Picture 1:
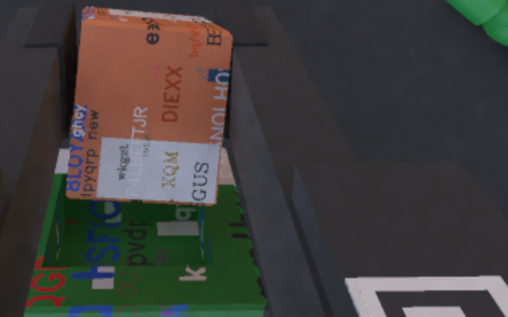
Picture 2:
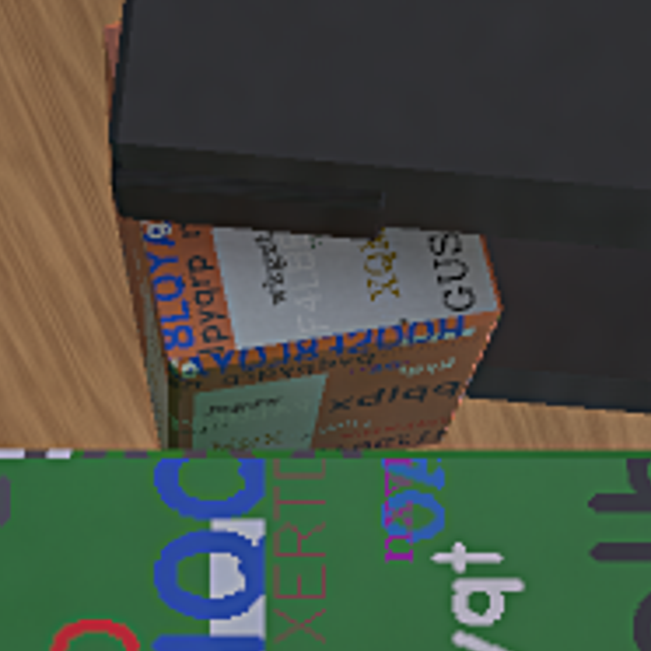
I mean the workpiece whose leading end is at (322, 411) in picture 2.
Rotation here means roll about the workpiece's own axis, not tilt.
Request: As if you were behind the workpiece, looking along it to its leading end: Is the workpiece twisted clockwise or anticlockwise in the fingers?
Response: Anticlockwise
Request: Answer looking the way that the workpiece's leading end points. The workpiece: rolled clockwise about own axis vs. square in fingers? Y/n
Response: No
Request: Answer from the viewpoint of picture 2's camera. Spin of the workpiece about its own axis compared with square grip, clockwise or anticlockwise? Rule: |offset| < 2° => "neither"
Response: Clockwise
